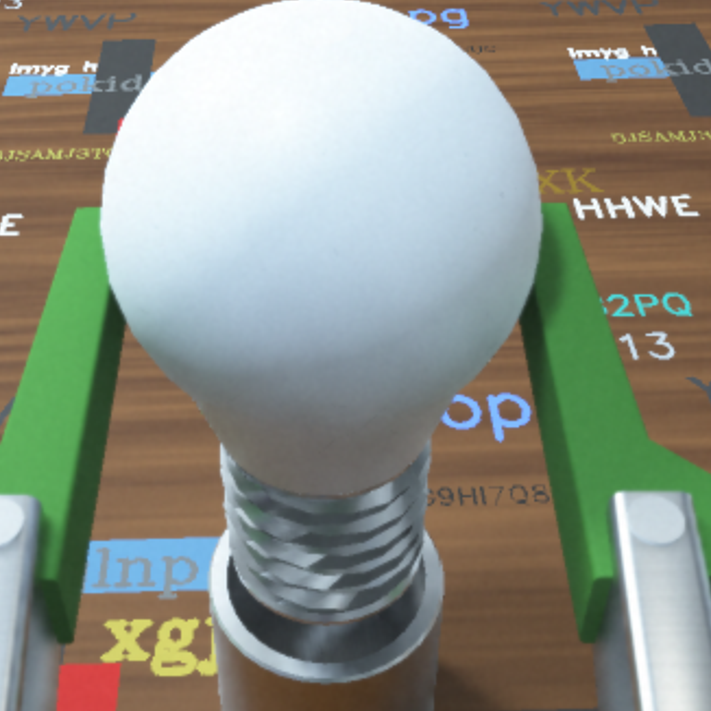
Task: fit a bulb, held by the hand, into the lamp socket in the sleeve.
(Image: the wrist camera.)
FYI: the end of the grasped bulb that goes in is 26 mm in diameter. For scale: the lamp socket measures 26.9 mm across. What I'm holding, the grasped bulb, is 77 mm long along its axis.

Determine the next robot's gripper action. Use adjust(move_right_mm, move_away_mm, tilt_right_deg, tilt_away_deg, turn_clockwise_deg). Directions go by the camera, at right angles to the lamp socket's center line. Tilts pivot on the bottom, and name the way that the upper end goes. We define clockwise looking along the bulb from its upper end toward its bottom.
adjust(-0.2, 0.1, 0, 0, 0)
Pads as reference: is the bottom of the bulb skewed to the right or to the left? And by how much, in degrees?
0 degrees
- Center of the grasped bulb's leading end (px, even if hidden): [326, 544]
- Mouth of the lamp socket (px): [325, 572]
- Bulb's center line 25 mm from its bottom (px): [324, 413]
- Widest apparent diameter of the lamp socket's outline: 199 px
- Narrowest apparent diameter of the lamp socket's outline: 169 px
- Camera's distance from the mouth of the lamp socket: 16.9 cm
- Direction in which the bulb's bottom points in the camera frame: [0.03, 0.80, 0.60]
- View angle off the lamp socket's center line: 36 degrees
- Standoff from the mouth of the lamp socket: 6 mm
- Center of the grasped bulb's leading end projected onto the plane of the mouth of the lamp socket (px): [326, 573]
